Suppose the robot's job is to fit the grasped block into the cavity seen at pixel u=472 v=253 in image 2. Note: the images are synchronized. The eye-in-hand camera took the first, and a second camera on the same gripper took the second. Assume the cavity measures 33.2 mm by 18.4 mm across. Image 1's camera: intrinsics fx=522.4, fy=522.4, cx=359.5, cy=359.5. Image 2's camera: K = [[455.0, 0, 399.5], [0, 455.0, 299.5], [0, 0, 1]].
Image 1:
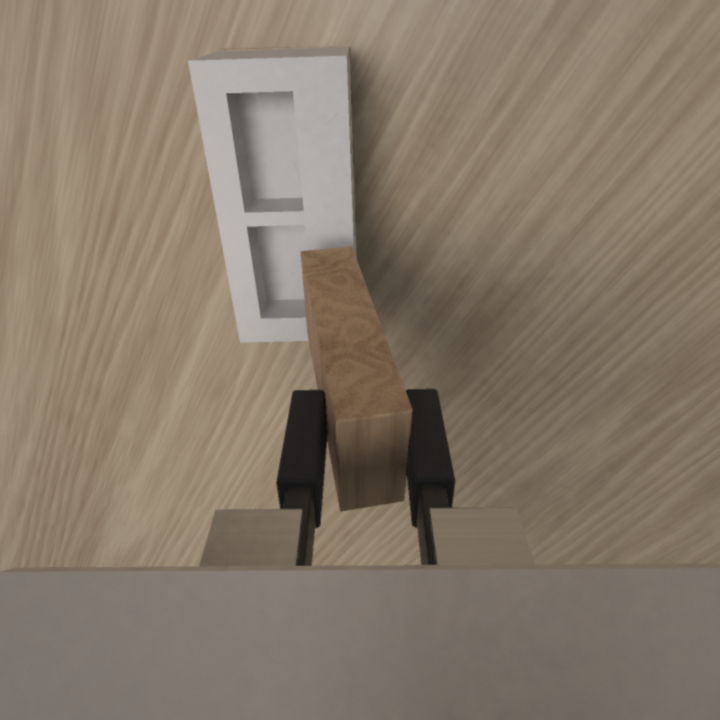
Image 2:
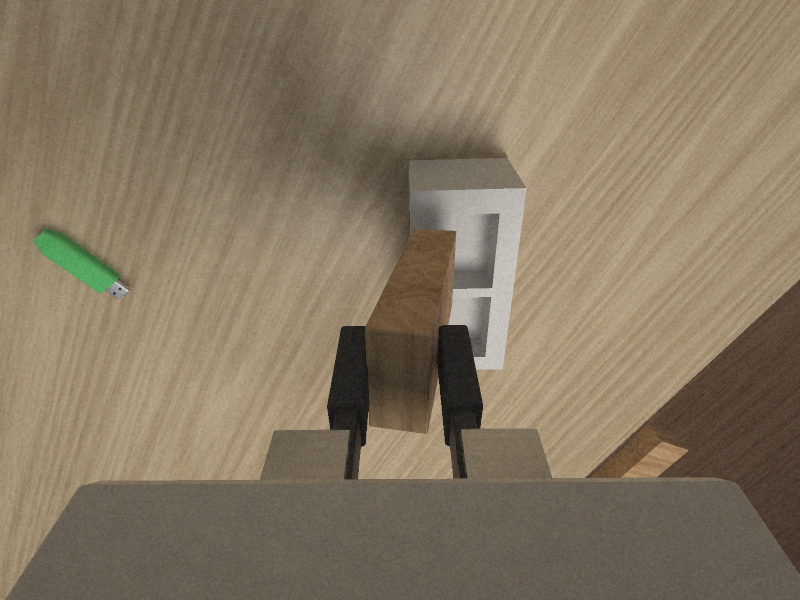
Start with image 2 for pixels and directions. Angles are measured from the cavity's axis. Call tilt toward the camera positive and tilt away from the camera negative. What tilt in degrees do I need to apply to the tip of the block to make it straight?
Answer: +8°
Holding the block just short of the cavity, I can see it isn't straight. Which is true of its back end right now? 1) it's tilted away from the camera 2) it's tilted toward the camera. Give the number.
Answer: 2
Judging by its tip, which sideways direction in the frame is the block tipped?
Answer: Right
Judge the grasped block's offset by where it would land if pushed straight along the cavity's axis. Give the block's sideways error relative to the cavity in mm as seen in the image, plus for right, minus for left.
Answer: -15.5 mm
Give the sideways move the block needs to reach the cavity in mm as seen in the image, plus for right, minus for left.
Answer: +15.5 mm
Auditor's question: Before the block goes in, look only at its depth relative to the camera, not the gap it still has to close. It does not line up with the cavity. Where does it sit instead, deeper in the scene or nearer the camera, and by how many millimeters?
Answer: Nearer the camera, 4.0 mm
